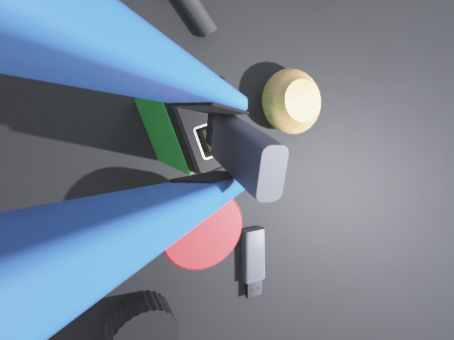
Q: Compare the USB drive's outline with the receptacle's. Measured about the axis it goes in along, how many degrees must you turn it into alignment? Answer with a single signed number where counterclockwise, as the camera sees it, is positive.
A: +20 degrees
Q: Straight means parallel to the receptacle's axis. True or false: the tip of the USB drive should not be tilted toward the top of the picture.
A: True
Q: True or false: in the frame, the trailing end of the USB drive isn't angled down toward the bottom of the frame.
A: False
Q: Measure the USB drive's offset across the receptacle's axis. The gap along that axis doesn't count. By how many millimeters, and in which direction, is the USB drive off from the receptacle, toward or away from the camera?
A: 2.4 mm toward the camera
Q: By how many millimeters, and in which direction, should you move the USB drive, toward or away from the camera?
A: 2.4 mm away from the camera
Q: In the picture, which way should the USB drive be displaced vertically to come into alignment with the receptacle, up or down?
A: Down
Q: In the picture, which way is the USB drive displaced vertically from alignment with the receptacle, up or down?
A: Up
